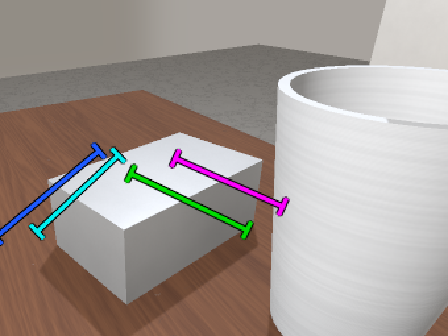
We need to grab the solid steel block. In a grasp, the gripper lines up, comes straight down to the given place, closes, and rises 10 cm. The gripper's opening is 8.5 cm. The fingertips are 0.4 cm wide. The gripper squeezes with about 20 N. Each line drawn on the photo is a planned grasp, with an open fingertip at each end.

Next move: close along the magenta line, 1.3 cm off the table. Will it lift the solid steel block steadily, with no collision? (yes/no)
no
